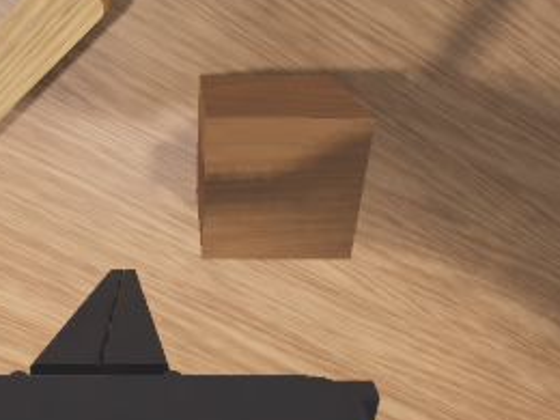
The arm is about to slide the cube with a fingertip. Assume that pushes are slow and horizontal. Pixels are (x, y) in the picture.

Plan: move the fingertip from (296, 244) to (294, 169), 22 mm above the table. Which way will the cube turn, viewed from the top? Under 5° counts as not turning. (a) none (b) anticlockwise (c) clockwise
b
